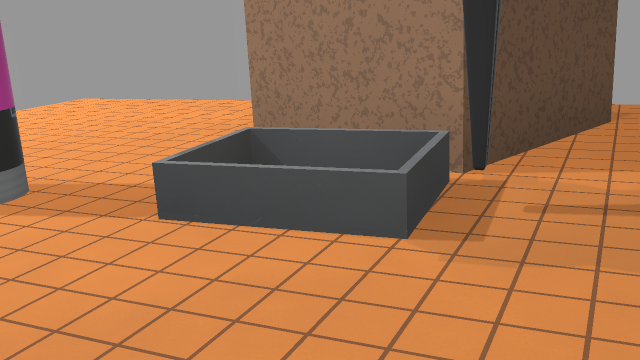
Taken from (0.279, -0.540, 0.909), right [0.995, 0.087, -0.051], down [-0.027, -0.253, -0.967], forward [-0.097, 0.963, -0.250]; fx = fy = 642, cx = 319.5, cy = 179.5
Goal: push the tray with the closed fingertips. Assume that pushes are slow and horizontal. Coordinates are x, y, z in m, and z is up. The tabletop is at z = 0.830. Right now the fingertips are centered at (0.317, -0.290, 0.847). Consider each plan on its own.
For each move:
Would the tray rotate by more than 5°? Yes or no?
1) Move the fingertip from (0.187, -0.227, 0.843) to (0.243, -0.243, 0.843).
Yes
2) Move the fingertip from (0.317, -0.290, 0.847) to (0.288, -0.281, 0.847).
No
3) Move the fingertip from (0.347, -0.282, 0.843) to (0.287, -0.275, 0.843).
No
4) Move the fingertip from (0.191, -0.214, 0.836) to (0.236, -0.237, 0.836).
Yes
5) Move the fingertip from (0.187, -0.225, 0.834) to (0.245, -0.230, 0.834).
Yes
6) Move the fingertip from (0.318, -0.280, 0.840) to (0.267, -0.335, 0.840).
Yes
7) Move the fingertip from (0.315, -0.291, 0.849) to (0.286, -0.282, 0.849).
No
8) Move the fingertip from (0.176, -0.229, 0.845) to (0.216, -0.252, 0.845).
No
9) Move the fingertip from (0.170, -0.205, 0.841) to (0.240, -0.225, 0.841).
Yes
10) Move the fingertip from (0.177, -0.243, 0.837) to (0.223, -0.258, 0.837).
No
